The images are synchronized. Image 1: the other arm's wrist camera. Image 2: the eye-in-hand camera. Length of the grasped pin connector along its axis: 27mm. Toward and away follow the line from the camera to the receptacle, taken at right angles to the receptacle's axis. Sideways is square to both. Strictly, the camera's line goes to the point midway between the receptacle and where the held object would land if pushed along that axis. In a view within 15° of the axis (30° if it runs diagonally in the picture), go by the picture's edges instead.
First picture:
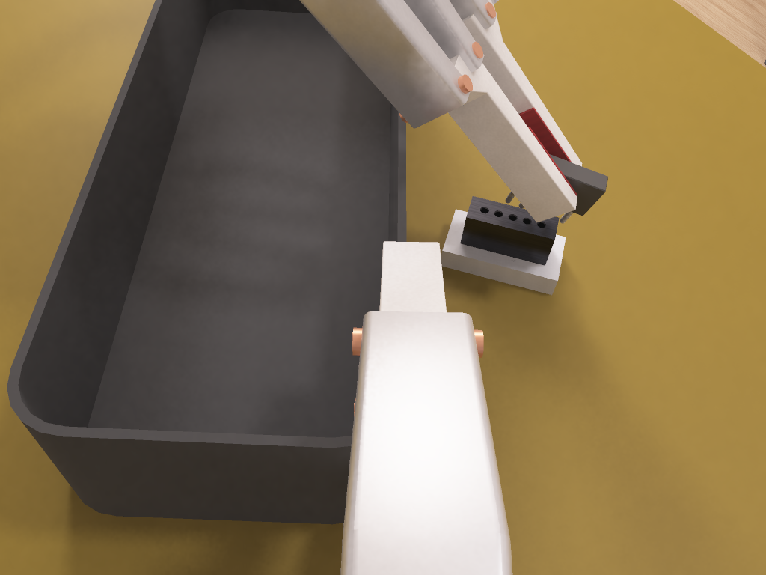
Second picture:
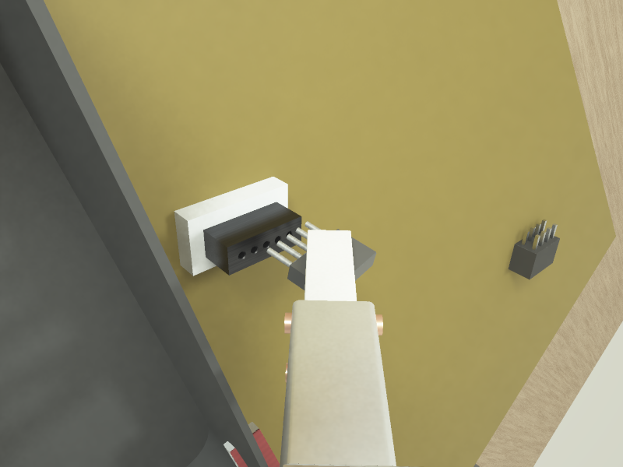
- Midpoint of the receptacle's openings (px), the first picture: [512, 217]
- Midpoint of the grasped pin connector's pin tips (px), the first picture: [535, 210]
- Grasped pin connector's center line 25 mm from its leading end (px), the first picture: [565, 172]
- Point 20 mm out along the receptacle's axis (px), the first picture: [525, 175]
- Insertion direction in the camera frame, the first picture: [-0.06, 0.61, 0.79]
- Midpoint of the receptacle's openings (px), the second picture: [266, 245]
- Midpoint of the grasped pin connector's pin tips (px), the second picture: [288, 236]
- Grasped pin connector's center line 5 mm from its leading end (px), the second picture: [299, 243]
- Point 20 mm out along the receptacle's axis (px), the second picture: [305, 271]
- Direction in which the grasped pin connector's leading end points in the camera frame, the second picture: [-0.78, -0.49, 0.39]
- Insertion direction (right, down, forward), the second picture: [-0.66, -0.40, 0.63]
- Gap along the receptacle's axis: 3.4 mm
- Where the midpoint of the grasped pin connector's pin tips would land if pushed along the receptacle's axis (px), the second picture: [281, 232]
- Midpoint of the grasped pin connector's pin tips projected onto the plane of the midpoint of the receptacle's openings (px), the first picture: [532, 217]
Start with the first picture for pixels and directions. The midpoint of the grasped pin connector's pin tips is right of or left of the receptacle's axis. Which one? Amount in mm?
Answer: Right, 6.6 mm
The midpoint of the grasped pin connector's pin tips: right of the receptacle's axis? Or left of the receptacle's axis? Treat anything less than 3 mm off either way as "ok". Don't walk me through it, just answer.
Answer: Right
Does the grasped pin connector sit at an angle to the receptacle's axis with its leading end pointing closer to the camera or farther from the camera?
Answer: Farther
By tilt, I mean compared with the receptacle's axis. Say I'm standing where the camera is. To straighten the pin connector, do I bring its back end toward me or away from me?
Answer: Away
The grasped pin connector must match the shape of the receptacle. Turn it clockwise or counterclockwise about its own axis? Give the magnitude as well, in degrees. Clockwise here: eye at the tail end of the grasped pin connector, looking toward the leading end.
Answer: Clockwise, 1 degree
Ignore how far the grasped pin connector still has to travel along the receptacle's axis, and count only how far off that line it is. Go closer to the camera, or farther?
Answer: Closer.
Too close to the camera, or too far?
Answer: Too far.
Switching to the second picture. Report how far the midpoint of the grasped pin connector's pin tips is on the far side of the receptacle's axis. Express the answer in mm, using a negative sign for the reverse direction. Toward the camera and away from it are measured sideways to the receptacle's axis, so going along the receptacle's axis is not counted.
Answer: 3.1
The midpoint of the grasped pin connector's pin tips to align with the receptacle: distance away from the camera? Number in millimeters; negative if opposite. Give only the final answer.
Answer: -3.1
